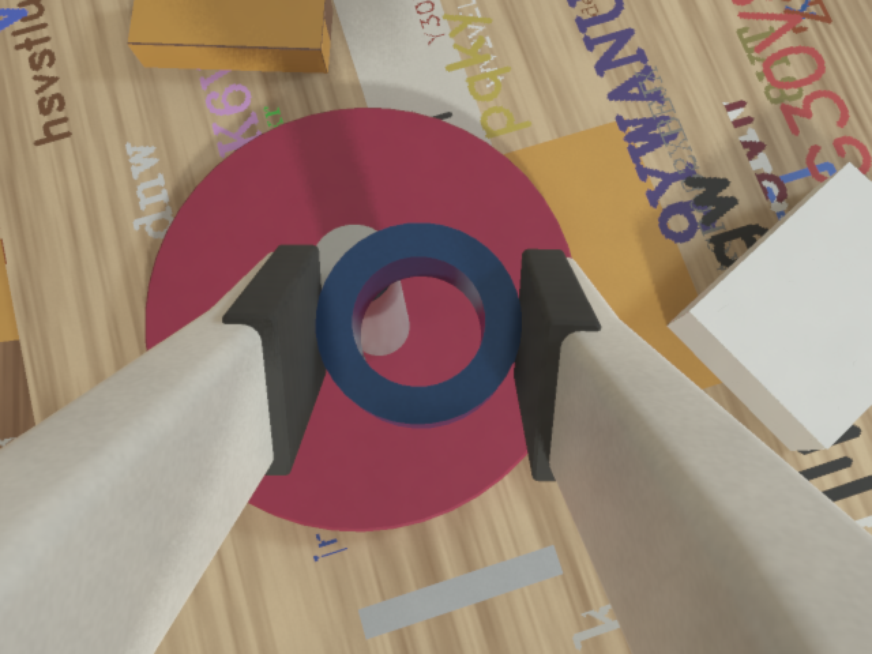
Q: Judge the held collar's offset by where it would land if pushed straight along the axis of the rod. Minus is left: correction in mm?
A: -13 mm

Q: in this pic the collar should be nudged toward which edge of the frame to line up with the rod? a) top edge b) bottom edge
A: a
